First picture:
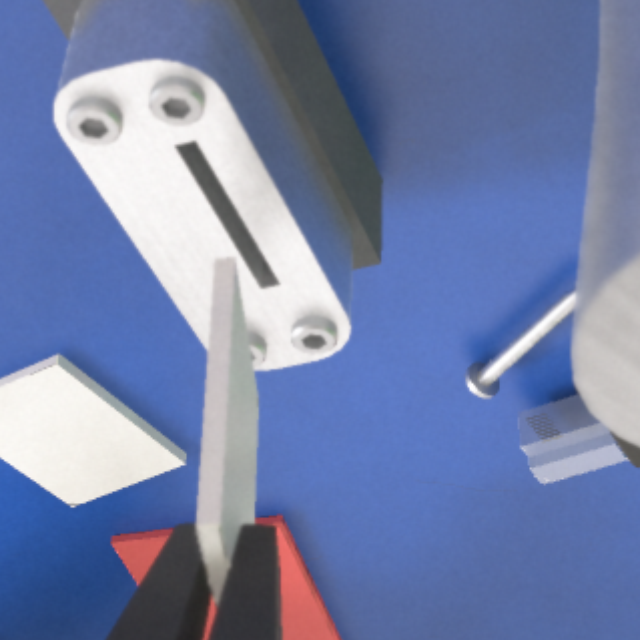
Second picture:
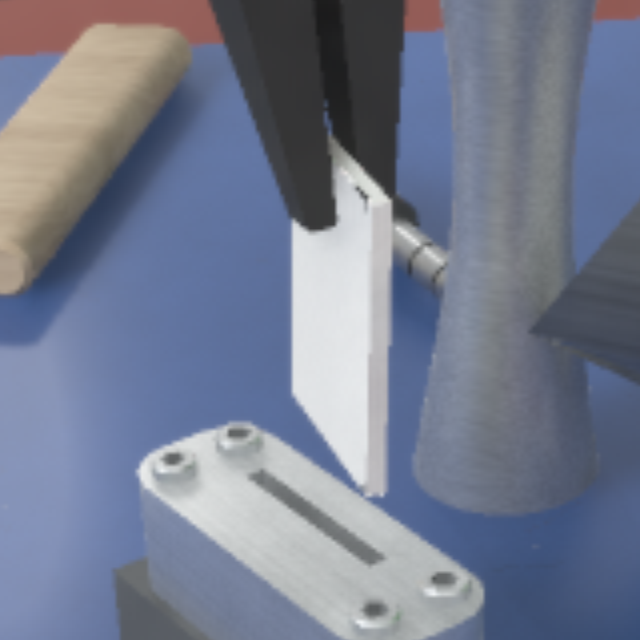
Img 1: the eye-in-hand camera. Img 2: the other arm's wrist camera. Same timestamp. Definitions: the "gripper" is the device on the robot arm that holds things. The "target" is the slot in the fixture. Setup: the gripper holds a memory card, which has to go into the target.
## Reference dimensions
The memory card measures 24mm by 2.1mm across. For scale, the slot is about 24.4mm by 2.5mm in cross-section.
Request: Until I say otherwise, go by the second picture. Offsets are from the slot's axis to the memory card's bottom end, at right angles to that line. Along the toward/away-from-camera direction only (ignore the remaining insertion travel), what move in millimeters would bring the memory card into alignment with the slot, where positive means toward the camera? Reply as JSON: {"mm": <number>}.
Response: {"mm": -4.5}
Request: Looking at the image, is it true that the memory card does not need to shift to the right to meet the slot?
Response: Yes
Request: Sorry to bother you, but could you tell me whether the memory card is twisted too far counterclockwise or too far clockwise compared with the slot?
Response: Clockwise
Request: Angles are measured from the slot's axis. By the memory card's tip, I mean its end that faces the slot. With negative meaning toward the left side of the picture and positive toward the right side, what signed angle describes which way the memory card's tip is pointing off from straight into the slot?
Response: -2°
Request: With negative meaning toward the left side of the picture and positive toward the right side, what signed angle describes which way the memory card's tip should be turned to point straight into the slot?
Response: +2°
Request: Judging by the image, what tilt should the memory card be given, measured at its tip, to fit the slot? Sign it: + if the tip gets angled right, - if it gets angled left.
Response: 2°
